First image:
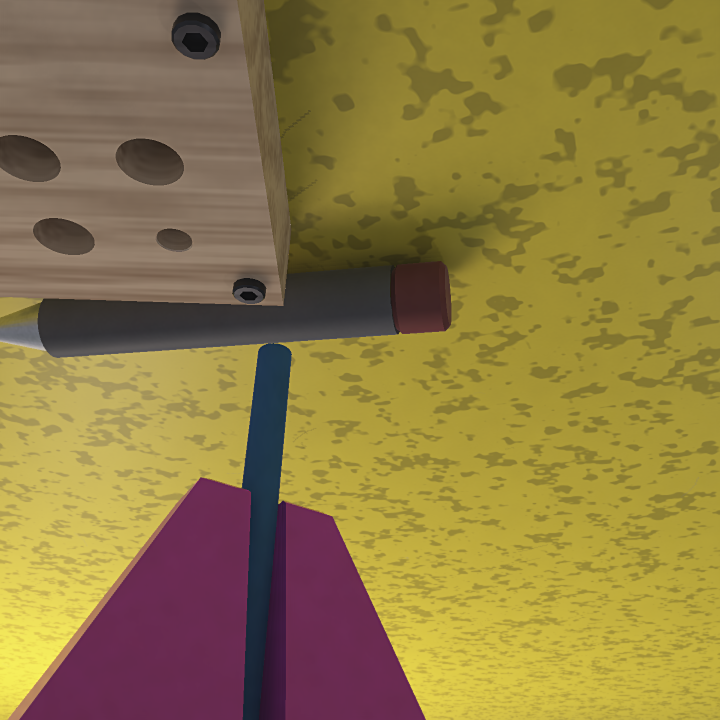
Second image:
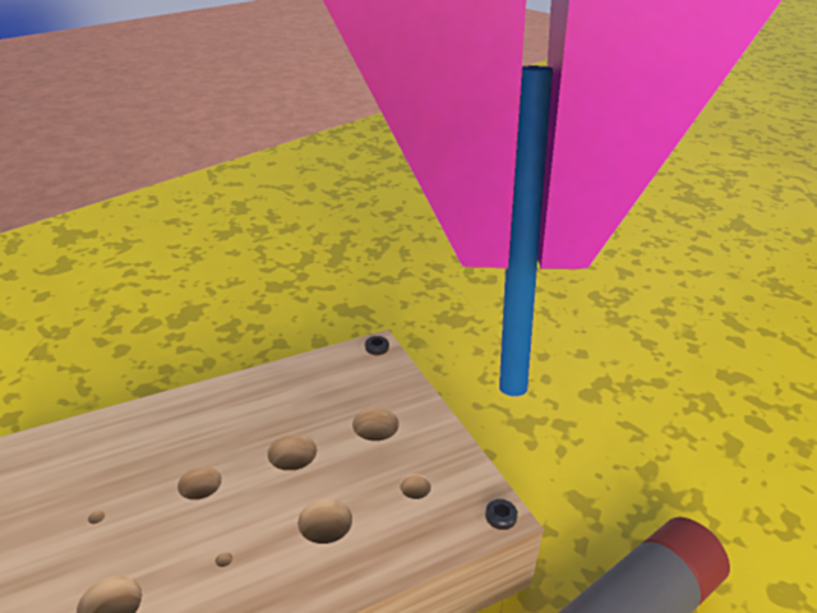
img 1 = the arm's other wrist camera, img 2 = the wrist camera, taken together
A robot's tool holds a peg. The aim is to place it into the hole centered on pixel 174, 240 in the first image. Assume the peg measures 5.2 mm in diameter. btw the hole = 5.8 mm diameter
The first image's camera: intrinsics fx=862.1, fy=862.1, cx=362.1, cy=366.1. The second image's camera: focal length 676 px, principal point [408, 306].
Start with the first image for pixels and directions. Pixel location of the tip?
[274, 353]
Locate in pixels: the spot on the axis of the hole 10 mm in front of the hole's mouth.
[164, 291]
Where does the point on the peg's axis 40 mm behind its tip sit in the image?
[248, 604]
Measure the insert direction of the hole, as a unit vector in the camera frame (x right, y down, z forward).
[0.04, -0.87, 0.49]
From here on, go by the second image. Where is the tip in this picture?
[513, 388]
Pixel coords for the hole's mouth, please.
[415, 486]
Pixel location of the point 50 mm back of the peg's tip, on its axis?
[532, 104]
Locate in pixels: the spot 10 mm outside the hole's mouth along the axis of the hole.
[417, 449]
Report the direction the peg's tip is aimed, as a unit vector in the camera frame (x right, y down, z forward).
[0.02, 0.89, 0.46]
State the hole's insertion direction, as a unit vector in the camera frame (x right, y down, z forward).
[-0.03, 0.82, 0.57]
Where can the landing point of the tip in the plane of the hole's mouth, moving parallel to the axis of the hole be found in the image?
[501, 462]
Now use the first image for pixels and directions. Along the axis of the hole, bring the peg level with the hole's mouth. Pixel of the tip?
[285, 251]
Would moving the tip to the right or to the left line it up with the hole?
Left
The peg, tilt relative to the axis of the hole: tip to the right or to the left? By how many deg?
Right, 1°
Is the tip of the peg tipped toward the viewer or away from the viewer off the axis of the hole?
Away
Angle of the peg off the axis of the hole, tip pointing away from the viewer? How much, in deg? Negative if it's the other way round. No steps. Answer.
+8
